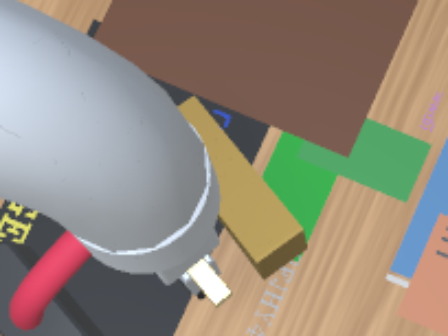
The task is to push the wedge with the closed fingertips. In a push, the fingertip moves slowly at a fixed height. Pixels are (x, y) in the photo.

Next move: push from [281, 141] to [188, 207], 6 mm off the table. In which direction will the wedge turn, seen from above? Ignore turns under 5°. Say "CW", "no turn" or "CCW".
CCW
